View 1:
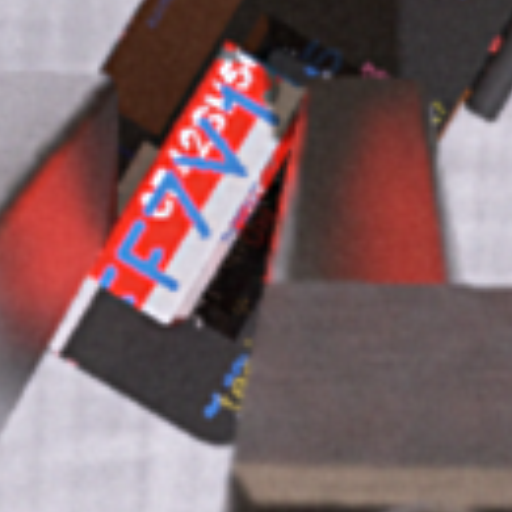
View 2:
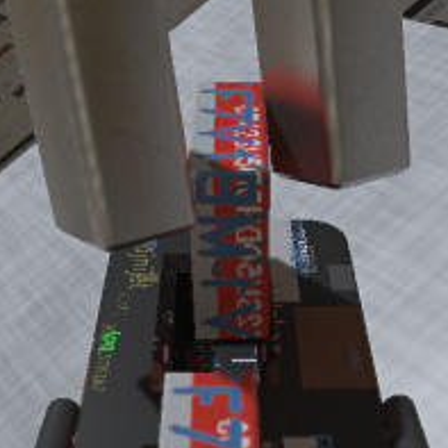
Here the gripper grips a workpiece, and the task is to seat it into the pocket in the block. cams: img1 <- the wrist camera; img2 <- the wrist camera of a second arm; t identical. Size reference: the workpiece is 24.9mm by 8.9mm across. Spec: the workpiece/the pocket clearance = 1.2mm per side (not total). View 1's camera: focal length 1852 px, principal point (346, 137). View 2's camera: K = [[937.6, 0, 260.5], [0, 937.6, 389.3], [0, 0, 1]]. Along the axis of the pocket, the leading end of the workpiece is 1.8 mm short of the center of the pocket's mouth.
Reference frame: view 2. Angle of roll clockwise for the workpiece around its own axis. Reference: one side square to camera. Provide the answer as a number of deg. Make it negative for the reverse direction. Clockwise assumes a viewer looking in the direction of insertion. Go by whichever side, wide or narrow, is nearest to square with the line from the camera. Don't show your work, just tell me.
1
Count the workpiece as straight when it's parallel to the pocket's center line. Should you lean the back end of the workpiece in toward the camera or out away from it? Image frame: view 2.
away
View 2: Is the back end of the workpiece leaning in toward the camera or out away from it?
toward
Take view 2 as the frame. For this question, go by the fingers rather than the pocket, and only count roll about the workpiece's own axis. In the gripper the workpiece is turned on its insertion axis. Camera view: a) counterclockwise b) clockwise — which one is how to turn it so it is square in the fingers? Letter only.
a
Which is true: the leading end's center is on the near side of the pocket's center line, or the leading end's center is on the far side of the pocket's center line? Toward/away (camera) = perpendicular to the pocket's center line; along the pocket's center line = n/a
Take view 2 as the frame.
Far side
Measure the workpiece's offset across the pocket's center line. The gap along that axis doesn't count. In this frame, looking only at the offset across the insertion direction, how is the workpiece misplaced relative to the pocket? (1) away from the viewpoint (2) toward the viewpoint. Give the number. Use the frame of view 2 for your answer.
1
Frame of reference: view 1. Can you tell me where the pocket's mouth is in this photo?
(249, 175)
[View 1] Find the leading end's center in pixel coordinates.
(209, 197)
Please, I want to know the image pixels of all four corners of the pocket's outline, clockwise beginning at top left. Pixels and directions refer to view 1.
(270, 36), (362, 91), (228, 316), (135, 260)
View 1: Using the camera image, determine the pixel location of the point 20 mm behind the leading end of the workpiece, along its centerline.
(199, 183)
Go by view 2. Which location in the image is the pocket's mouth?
(215, 312)
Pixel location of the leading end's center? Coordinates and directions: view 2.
(232, 284)
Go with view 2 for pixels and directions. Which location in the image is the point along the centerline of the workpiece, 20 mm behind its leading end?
(229, 143)
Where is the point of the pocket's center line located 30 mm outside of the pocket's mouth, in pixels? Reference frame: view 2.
(210, 83)
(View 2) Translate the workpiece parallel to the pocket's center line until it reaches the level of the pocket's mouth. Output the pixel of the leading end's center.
(232, 295)
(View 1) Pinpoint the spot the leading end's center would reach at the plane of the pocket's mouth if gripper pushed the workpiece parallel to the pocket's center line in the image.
(211, 197)
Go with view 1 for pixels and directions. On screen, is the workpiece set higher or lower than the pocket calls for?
lower
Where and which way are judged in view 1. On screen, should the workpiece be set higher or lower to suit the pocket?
higher
